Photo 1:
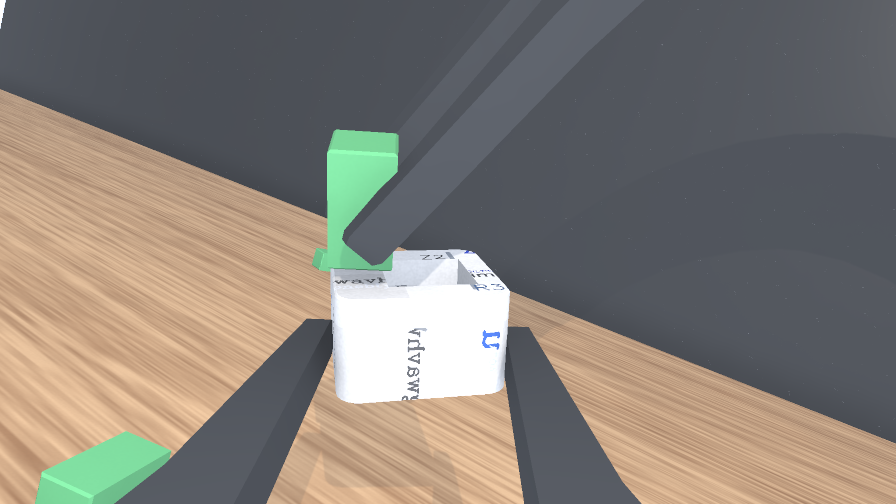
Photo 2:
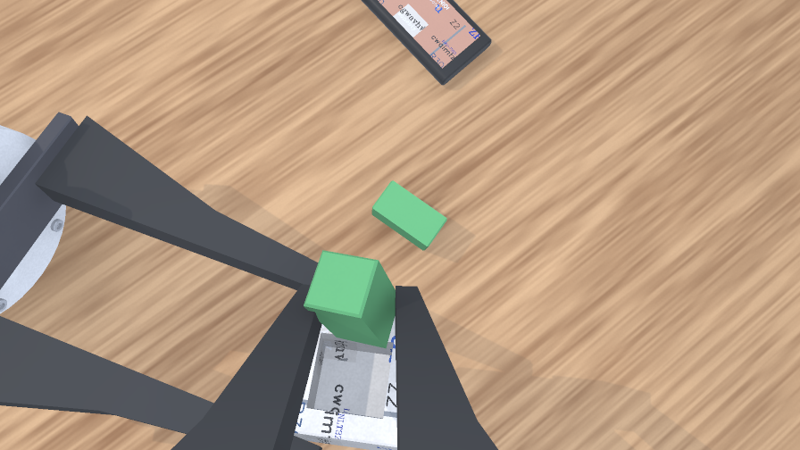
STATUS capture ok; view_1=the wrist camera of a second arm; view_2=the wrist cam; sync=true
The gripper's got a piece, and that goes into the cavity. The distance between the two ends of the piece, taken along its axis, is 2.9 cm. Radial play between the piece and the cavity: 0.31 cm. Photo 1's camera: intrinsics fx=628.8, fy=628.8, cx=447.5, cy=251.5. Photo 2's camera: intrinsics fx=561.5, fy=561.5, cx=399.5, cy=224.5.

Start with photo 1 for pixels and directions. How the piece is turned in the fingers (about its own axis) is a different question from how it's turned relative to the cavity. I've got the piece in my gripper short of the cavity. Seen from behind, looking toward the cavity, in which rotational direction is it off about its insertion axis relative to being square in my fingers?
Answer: Clockwise
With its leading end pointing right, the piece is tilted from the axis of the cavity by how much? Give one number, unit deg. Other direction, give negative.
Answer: -2
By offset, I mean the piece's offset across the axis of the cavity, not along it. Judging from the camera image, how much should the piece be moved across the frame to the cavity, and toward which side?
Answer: 15.6 mm toward the right
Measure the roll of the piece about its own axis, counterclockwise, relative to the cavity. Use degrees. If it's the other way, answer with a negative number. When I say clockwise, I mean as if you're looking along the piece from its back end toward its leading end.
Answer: -8
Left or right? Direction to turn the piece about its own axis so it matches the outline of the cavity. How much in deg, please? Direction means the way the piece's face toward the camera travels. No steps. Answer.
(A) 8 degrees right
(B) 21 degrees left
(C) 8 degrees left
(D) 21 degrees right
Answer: A
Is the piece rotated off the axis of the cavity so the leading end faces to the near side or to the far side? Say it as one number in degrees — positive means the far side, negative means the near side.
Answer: +13
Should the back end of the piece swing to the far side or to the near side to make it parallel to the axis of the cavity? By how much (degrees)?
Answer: 13 degrees to the far side
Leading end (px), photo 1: (361, 255)
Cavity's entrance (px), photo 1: (426, 271)
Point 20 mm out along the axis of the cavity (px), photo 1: (428, 190)
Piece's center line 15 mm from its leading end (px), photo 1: (363, 198)
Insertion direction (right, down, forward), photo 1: [-0.03, 0.96, 0.27]
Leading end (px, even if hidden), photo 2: (368, 318)
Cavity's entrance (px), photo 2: (351, 374)
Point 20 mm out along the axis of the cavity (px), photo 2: (347, 358)
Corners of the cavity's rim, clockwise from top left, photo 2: (321, 332), (393, 342), (383, 418), (306, 408)
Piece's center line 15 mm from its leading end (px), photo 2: (355, 301)
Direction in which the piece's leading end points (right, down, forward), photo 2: [0.19, 0.45, 0.88]
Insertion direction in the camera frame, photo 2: [-0.04, 0.43, 0.90]
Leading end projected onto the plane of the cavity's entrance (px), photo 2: (369, 321)
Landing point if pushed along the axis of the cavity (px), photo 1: (361, 270)
